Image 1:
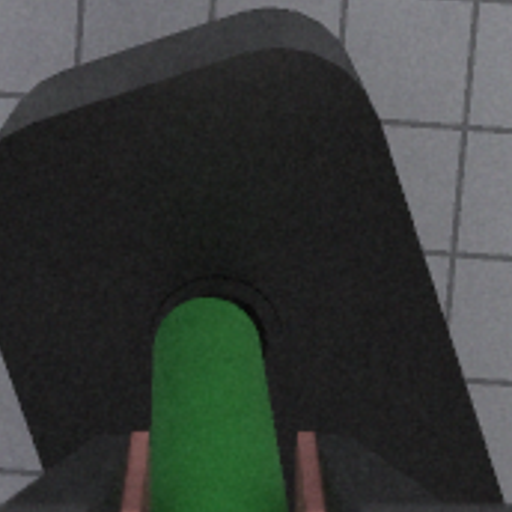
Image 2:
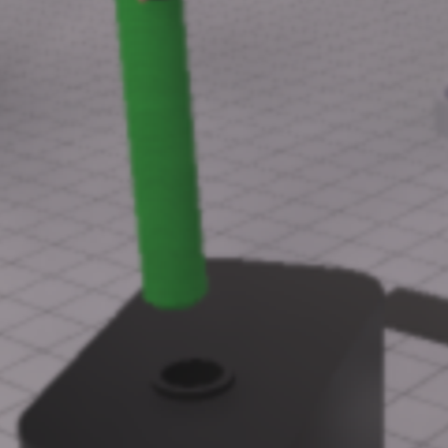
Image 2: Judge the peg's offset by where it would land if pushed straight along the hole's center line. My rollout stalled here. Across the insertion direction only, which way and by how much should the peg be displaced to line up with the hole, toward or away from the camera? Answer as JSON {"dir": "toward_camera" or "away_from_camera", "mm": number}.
{"dir": "away_from_camera", "mm": 3.3}

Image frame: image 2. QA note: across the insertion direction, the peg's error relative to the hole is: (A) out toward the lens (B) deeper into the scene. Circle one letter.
A

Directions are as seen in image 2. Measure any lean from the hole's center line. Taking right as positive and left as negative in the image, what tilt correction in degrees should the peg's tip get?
-2°

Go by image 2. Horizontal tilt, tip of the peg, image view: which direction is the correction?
Left

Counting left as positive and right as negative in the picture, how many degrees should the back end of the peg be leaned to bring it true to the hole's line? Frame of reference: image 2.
-2°

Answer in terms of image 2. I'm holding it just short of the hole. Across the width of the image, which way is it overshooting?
To the left.

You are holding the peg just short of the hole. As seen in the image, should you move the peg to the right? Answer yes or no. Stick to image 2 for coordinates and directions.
Yes

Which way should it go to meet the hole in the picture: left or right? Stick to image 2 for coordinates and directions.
Right
